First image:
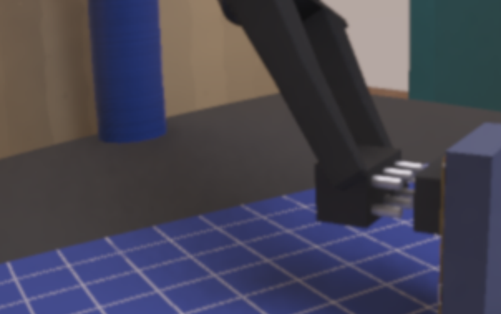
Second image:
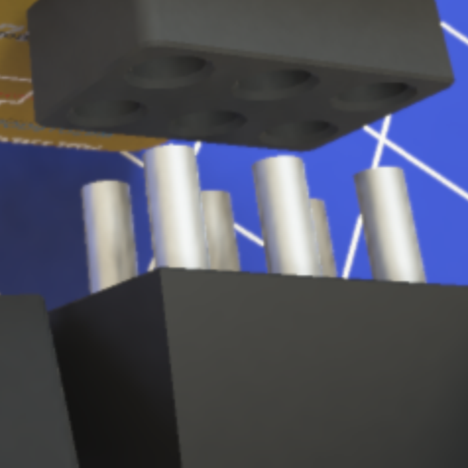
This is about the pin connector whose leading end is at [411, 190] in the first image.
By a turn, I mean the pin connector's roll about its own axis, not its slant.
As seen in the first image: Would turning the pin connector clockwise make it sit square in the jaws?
Yes
